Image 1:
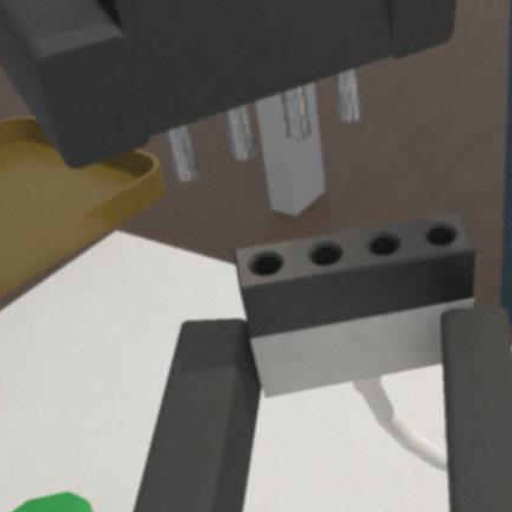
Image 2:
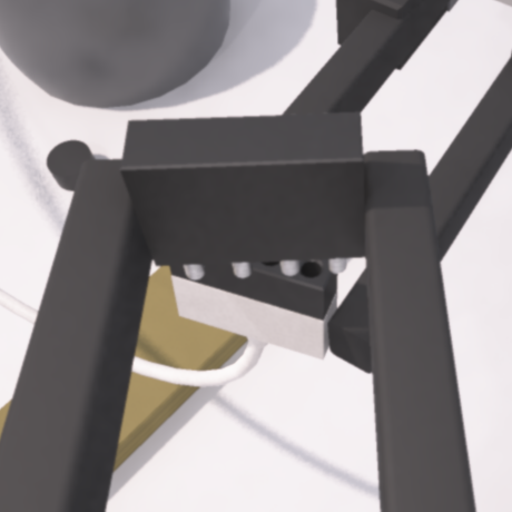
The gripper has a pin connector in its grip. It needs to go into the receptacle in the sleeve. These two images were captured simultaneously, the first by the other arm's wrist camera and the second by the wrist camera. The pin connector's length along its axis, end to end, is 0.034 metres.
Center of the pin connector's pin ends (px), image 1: [272, 143]
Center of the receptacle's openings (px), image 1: [354, 248]
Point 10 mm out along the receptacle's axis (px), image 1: [349, 191]
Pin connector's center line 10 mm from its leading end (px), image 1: [260, 73]
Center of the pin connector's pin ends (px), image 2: [266, 268]
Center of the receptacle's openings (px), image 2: [251, 250]
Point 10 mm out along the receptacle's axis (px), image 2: [248, 215]
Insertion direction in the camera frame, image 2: [-0.05, 0.69, 0.72]
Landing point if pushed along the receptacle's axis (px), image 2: [269, 306]
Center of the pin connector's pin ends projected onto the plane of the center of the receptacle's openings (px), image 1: [282, 206]
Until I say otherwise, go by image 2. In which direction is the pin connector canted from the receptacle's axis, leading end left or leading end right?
Right
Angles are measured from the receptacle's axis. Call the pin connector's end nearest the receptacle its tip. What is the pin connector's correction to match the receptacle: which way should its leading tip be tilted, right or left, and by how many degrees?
Left, 3 degrees
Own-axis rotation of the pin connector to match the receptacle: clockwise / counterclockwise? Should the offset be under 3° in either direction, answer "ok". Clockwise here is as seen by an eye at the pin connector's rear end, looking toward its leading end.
Clockwise
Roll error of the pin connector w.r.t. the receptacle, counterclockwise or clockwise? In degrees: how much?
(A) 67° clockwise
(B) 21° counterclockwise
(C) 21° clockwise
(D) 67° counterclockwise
B
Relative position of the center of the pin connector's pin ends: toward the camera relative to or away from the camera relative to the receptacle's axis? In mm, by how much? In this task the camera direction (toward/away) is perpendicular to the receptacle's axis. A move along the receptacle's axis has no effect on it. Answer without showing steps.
13.2 mm toward
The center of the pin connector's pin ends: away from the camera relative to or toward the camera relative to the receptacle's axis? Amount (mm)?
13.2 mm toward
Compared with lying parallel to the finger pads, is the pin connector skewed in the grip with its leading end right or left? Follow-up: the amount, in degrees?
0°
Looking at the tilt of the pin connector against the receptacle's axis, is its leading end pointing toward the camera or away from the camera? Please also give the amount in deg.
6° away
